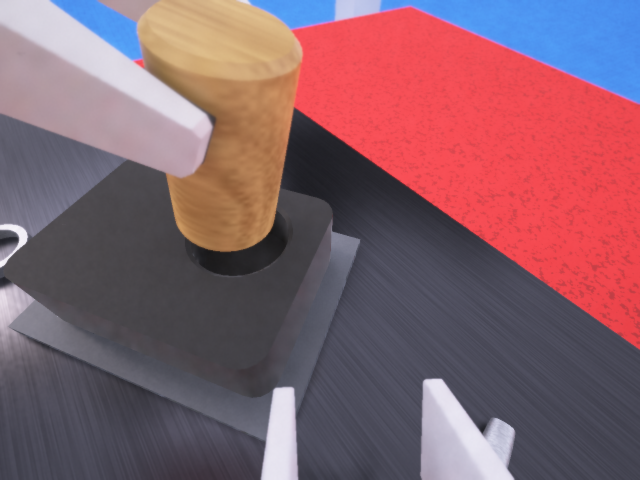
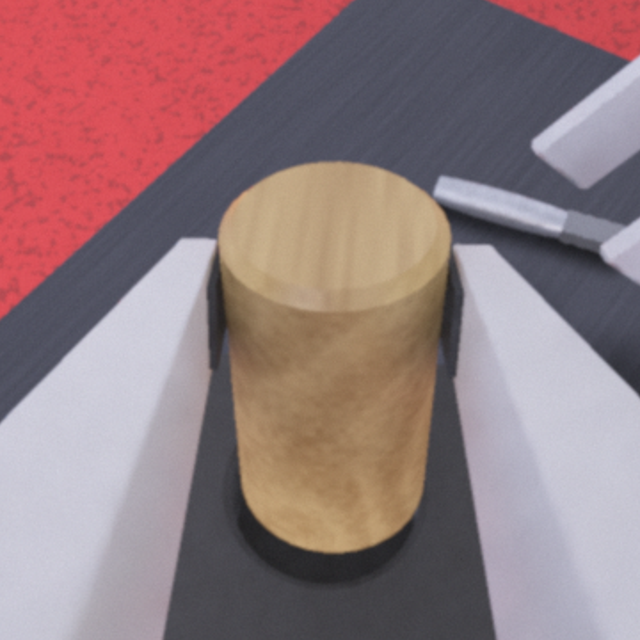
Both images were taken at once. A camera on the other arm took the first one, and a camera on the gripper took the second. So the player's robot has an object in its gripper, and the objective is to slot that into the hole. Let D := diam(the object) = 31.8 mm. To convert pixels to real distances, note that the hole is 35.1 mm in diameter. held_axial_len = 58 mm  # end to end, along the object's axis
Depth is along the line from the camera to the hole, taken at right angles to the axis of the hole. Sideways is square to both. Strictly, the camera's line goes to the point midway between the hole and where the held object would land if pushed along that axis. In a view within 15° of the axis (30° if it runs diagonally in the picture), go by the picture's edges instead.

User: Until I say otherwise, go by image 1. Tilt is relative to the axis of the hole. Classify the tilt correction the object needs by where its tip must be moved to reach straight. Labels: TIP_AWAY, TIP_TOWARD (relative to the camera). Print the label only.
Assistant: TIP_TOWARD

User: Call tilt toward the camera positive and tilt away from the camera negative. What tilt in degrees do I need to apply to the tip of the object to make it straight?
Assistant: +7°

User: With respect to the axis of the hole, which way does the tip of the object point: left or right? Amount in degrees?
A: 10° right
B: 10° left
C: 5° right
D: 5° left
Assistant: B

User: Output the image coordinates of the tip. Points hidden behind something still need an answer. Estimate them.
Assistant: (226, 215)

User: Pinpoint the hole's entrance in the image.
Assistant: (239, 232)

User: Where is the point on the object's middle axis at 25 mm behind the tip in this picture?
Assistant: (226, 157)

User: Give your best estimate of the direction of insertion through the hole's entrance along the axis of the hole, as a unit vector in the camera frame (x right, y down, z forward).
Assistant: [-0.01, 0.63, 0.77]

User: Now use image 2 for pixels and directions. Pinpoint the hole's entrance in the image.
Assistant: (324, 487)

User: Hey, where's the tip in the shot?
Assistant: (331, 479)

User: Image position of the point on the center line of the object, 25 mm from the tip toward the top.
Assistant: (332, 384)

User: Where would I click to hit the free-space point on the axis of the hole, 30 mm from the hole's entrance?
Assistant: (326, 411)

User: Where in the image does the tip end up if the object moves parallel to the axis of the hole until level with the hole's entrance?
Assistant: (331, 500)

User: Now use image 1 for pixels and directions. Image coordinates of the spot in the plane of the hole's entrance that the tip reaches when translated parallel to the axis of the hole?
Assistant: (232, 233)

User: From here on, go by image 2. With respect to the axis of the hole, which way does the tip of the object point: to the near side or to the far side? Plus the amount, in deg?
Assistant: Near side, 12°

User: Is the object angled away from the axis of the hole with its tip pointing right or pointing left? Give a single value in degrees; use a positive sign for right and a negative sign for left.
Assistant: +1

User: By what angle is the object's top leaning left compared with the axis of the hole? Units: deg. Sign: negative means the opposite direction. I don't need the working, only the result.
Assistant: +1
